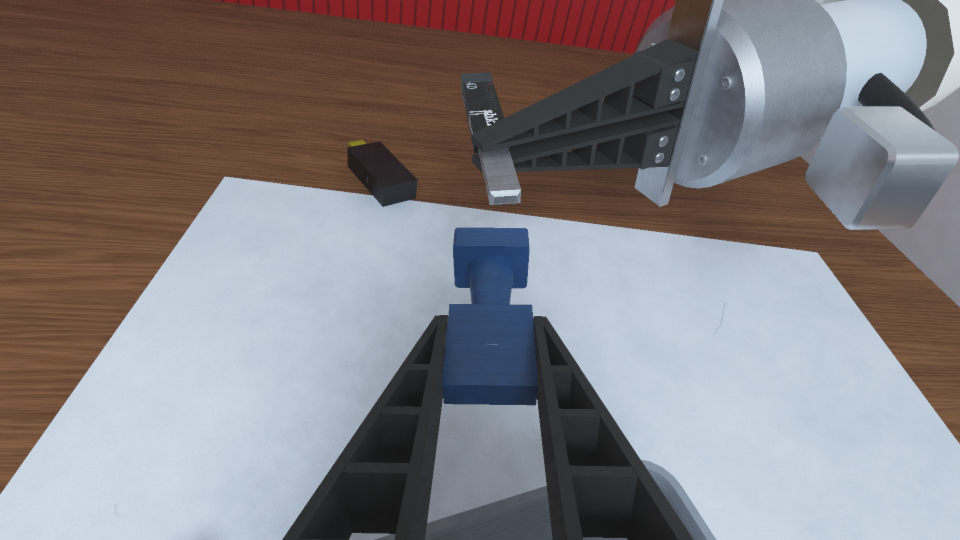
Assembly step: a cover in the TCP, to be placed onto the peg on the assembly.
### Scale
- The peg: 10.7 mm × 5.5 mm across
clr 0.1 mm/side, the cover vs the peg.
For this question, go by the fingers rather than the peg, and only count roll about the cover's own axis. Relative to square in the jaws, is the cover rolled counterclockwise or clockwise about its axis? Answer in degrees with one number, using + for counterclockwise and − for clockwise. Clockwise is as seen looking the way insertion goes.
0
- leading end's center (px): (491, 248)
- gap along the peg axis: 29 mm
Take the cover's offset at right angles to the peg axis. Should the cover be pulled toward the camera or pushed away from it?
pushed
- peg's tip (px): (505, 199)
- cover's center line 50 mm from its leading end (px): (489, 392)
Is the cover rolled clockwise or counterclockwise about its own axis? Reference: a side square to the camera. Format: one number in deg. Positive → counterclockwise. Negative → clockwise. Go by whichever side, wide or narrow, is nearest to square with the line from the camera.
0
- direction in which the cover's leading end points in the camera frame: [0.02, -0.67, 0.75]
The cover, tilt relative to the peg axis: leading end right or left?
right
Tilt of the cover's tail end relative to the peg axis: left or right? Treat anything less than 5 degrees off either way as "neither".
left
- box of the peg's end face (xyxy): [494, 195, 517, 203]
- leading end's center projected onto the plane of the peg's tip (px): (480, 193)
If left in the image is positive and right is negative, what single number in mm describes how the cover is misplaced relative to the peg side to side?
+8 mm
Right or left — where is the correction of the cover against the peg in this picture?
Right
